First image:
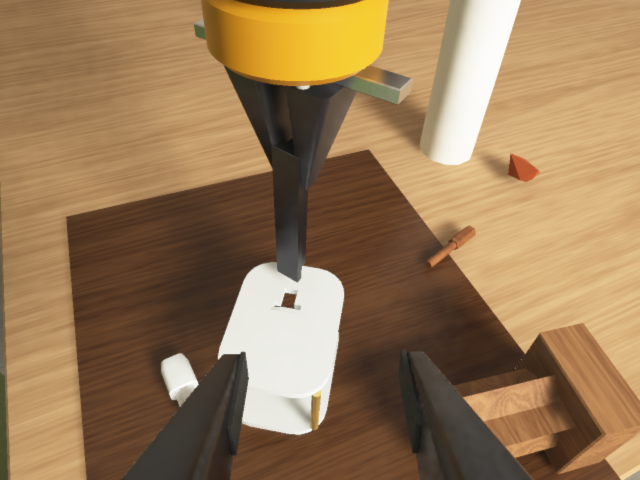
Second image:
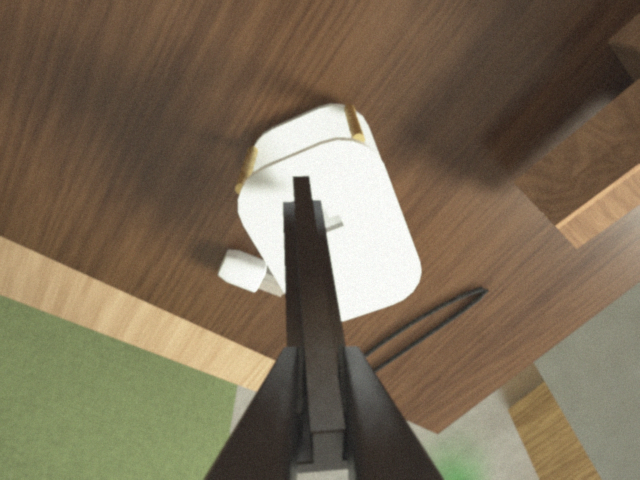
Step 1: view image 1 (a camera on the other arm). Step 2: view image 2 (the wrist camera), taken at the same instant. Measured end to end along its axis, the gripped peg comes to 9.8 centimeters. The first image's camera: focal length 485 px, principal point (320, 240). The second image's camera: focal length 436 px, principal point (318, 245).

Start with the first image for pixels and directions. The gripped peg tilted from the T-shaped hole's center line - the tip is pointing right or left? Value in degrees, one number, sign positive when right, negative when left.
-0.1
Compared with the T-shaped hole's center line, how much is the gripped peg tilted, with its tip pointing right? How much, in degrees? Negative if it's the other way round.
-0.1
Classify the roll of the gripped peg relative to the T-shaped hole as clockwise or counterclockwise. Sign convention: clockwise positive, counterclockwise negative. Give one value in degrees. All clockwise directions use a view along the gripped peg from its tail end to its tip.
22.6
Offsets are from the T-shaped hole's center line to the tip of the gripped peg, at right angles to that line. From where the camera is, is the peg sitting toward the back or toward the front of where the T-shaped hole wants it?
back
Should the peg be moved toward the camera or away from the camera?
toward the camera
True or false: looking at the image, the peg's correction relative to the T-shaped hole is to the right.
False
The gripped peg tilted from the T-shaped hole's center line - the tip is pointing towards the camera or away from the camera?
Away
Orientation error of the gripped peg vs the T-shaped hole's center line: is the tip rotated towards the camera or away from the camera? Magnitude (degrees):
5.6° away
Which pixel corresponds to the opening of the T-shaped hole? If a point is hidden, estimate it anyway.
(288, 300)
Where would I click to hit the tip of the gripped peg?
(294, 268)
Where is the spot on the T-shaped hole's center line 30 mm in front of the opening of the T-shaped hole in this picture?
(287, 267)
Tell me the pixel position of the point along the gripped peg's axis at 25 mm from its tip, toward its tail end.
(294, 243)
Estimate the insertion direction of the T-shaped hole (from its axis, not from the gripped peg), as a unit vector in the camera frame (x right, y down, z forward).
[-0.04, 0.68, 0.73]
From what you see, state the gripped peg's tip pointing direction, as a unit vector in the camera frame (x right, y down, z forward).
[-0.04, 0.60, 0.80]
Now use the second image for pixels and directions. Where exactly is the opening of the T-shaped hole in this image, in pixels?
(318, 217)
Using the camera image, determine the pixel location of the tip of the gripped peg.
(301, 192)
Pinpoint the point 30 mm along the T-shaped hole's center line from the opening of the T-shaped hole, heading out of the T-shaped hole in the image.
(320, 258)
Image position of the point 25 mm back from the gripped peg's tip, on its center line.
(305, 231)
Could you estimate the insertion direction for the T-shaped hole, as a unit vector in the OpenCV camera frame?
[-0.02, -0.53, 0.85]
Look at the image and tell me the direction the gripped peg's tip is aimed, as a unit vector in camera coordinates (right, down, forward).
[-0.08, -0.59, 0.80]
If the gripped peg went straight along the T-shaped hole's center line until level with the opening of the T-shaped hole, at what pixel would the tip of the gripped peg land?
(301, 182)
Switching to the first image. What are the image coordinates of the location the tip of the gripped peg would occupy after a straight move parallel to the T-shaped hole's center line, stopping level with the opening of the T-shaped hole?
(294, 278)
